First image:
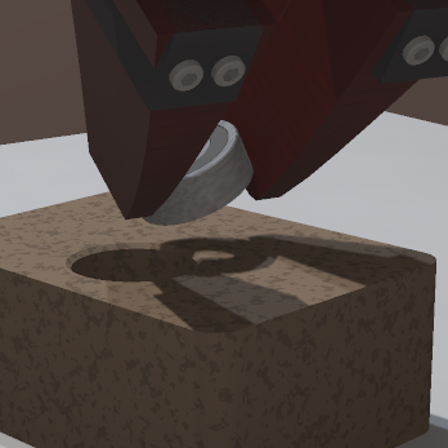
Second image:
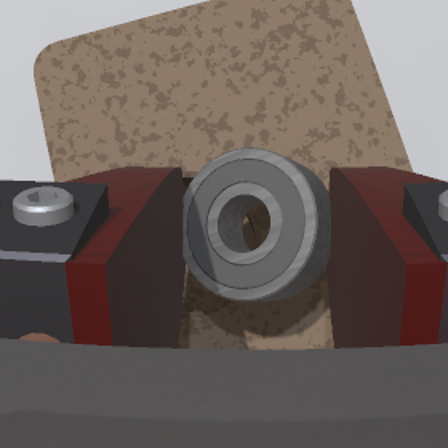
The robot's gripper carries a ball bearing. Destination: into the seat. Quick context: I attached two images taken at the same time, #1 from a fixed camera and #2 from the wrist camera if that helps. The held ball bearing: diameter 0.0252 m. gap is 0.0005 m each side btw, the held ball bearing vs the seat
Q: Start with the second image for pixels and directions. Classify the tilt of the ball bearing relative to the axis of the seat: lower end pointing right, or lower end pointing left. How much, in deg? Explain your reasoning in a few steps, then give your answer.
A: Lower end at (267, 228)
10 mm back along its center line: (241, 222)
If it were straight, that would be at (268, 219)
The difference has a component of 26.8 px left
At about 6.28 px/mm, that's 26.8 / 6.28 = 4.3 mm
Its top leans asin(4.3 / 10) = 25° that way, so its lower end points right
Answer: right, 25°

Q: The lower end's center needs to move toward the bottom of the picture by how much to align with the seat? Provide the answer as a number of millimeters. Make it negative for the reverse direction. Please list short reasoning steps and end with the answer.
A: Lower end at (267, 228), seat at (186, 243)
Gap along the axis ≈ 13.0 mm
Pushed straight in, it lands at (266, 238)
Its miss has a component of 5.9 px toward the top of the picture
Scale that way ≈ 5.2 px/mm
Offset = 5.9 / 5.2 = 1.1 mm
Answer: 1.1

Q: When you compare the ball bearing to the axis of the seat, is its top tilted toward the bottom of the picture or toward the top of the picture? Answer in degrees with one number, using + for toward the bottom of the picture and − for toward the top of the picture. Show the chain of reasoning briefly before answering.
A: Lower end at (267, 228)
10 mm back along its center line: (241, 222)
If it were straight, that would be at (268, 219)
The difference has a component of 2.2 px toward the bottom of the picture
At about 6.15 px/mm, that's 2.2 / 6.15 = 0.4 mm
Its top leans asin(0.4 / 10) = 2° that way, so its lower end points toward the top of the picture
Answer: 2

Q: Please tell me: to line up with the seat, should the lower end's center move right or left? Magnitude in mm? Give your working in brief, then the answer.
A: Lower end at (267, 228), seat at (186, 243)
Gap along the axis ≈ 13.0 mm
Pushed straight in, it lands at (266, 238)
Its miss has a component of 79.8 px right
Scale that way ≈ 5.3 px/mm
Offset = 79.8 / 5.3 = 15.1 mm
Answer: left, 15.1 mm

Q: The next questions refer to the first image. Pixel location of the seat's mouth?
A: (134, 261)

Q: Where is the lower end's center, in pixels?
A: (195, 189)

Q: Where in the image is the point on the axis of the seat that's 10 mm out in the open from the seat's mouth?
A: (133, 214)

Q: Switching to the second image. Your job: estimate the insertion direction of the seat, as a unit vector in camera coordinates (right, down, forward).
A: [0.00, 0.37, 0.93]

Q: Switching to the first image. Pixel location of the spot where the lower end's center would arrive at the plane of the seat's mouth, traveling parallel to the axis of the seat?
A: (195, 249)
